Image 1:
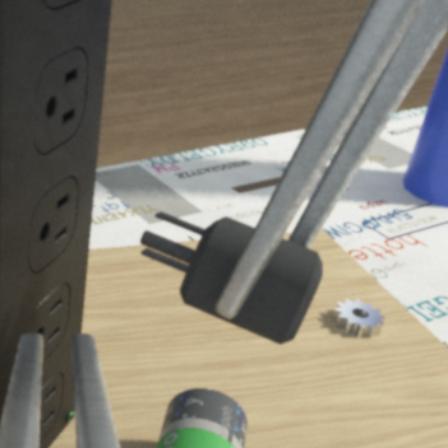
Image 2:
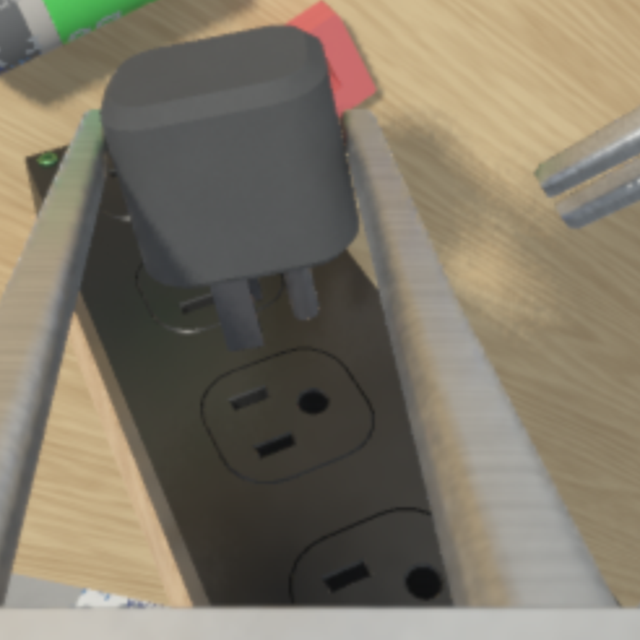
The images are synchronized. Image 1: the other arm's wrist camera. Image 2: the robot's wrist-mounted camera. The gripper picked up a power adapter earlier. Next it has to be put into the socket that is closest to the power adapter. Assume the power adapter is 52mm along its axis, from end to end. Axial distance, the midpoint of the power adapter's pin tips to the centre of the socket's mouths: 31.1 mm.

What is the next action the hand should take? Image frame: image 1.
Swing the power adapter's rear end 4° toward the top of the picture and 9° nearer to the camera, pivoting on its tip. Roll it 22° anticlockwise, as seen from its rear end. Move the power adapter 6.3 mm toward the bottom of the picture. Then push it straight in.
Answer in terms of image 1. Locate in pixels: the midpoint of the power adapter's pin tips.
(146, 234)
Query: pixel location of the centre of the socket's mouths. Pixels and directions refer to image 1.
(54, 224)
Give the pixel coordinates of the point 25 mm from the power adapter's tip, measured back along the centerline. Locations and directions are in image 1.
(222, 265)
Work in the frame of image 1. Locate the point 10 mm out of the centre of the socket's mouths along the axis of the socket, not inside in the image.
(81, 233)
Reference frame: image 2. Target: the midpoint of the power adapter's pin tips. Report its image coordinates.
(274, 318)
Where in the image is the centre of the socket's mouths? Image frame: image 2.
(286, 411)
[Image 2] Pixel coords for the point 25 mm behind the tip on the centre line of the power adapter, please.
(244, 202)
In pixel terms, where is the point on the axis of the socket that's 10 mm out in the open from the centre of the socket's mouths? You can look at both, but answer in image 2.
(283, 375)
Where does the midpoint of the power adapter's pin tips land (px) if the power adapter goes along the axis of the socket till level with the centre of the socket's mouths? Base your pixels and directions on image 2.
(284, 437)
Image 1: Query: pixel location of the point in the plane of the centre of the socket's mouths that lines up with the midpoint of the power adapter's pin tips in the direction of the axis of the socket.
(59, 206)
